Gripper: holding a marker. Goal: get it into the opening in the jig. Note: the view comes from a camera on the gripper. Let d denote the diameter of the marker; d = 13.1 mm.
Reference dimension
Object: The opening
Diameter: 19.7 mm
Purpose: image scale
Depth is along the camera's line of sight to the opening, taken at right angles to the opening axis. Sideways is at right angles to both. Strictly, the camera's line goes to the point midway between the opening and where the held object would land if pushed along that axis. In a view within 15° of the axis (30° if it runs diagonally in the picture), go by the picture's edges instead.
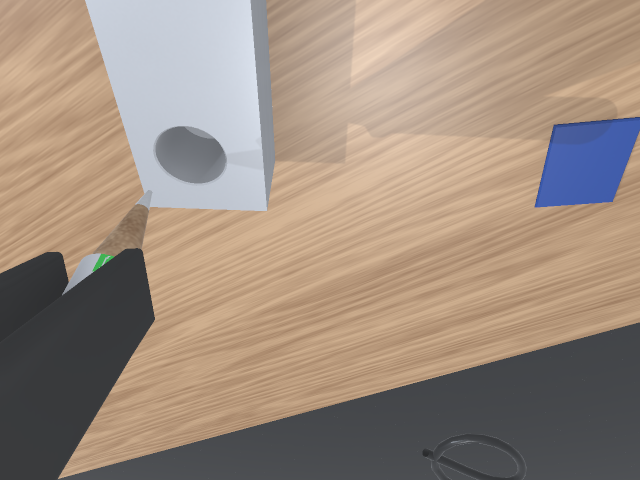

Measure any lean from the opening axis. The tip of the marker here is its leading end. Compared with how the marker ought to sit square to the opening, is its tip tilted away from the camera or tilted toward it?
Toward it
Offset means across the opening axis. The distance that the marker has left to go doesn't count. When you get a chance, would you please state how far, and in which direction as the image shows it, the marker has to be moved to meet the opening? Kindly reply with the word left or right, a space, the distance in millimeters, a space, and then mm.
right 6.5 mm
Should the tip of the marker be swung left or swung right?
It should be swung left.
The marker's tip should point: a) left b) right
a
